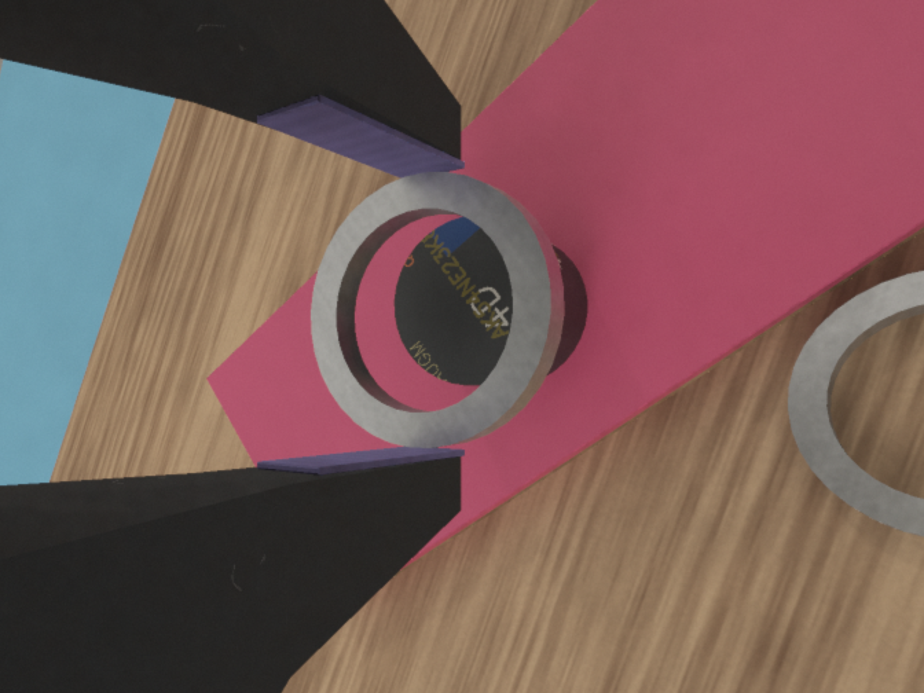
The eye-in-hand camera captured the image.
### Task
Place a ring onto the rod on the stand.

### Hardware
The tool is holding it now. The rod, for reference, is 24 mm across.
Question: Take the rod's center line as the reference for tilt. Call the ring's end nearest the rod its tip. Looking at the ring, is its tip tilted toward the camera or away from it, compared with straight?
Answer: toward
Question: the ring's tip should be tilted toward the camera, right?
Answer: no
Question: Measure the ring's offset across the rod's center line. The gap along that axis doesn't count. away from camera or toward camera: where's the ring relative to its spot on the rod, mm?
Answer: toward camera, 1 mm
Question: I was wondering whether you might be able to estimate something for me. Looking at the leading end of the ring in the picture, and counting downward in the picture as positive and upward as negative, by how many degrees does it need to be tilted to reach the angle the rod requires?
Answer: +2°
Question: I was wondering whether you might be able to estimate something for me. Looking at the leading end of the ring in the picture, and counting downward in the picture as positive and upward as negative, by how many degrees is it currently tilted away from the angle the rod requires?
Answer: -2°
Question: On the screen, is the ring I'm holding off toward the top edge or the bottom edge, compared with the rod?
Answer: bottom
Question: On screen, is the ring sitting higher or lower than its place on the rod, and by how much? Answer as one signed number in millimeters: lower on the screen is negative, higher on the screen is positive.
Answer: -3 mm
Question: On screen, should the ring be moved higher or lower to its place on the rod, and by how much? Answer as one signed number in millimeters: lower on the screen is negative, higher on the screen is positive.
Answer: +3 mm
